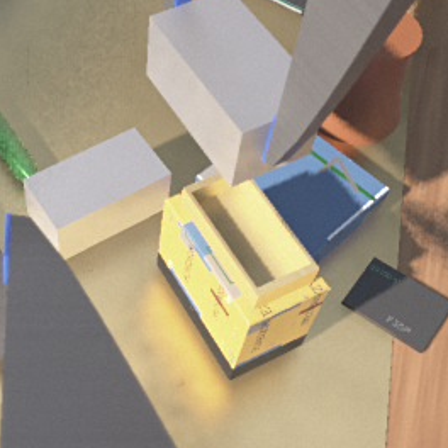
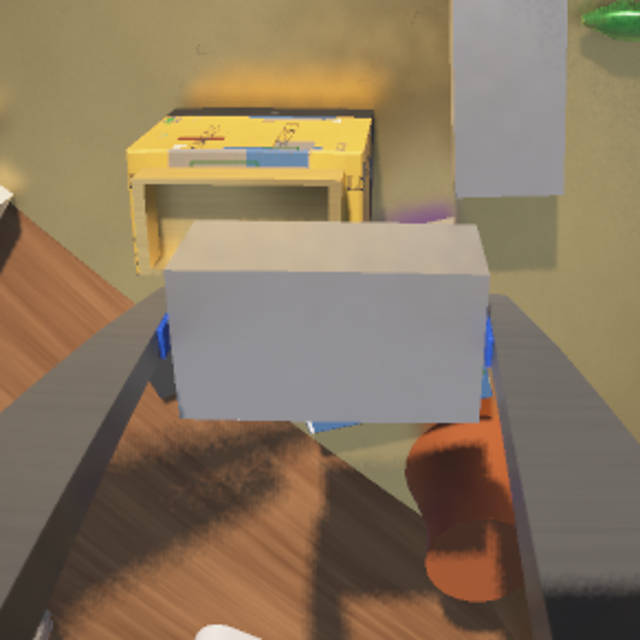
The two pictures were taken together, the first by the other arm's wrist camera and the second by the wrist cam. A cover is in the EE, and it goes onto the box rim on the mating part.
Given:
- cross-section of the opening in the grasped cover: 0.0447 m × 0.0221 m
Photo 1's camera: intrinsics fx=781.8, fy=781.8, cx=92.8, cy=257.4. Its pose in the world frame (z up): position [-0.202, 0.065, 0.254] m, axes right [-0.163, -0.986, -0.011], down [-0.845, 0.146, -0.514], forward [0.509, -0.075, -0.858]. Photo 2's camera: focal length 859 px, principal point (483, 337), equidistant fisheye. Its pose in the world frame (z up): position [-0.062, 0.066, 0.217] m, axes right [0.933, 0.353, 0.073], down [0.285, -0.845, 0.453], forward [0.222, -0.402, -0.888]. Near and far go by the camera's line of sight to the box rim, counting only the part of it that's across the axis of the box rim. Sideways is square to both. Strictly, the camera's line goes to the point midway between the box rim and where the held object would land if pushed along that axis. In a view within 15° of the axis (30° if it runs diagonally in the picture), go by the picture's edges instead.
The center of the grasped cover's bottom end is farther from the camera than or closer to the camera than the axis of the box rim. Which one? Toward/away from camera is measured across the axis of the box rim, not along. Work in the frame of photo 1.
farther

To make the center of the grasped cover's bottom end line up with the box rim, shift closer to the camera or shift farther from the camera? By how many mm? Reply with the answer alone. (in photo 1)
17.8 mm closer

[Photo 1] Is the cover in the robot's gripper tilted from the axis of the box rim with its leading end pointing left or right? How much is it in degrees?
1.1 deg right

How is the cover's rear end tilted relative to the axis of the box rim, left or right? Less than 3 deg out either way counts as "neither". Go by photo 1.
neither

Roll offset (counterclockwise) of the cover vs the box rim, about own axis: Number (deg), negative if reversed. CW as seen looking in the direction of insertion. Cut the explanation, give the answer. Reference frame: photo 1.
0.0
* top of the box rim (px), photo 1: (249, 226)
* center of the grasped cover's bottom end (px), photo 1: (225, 113)
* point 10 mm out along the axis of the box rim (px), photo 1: (254, 208)
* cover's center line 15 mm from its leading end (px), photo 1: (231, 76)
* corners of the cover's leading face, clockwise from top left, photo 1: (146, 75), (220, 47), (310, 154), (231, 188)
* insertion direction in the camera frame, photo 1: [0.01, 0.51, 0.86]
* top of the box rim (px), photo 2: (235, 228)
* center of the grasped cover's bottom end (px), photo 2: (334, 290)
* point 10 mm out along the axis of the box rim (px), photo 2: (226, 245)
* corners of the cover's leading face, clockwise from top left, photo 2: (195, 220), (476, 224), (467, 357), (205, 353)
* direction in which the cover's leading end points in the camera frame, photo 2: [-0.10, -0.45, 0.89]
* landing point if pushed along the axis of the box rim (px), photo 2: (346, 235)
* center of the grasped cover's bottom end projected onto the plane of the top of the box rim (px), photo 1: (213, 171)
